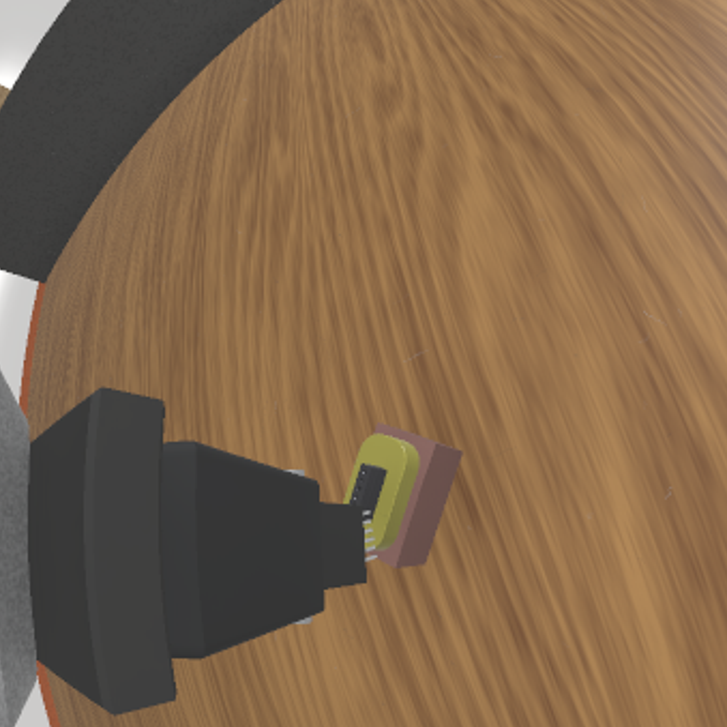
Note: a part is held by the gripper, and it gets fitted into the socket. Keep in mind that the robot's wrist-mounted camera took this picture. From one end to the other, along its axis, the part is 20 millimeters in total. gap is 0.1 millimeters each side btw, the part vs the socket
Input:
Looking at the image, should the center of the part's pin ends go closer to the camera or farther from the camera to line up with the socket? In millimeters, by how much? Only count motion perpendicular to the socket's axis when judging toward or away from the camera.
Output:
7 mm farther

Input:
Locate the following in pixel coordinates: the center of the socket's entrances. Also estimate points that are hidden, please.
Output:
(358, 492)

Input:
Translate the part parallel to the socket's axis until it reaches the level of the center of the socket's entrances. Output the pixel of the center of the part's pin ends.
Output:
(374, 534)

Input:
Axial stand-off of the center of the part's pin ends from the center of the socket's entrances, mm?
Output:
1 mm

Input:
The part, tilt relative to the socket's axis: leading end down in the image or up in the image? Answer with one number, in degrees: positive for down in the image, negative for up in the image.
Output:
-10

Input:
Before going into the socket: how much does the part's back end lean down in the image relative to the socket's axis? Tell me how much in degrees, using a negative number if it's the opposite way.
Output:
10

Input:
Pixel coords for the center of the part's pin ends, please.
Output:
(372, 534)

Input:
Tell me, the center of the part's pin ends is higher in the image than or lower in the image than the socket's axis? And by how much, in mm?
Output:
12 mm lower

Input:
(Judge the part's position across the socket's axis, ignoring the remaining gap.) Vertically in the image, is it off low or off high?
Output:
Low

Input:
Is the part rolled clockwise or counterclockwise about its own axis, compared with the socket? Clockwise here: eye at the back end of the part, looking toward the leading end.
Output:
counterclockwise

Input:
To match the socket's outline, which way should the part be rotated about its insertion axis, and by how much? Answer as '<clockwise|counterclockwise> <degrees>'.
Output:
clockwise 25

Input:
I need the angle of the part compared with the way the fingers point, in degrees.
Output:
10
